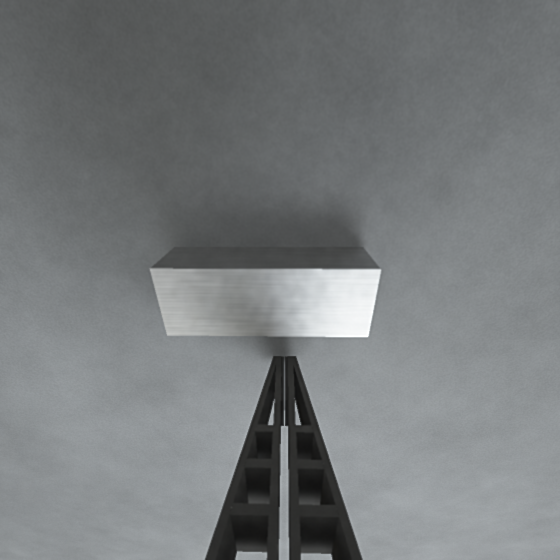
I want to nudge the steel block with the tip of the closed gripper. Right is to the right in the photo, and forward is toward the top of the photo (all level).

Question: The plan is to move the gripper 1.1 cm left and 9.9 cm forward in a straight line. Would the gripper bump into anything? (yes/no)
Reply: yes
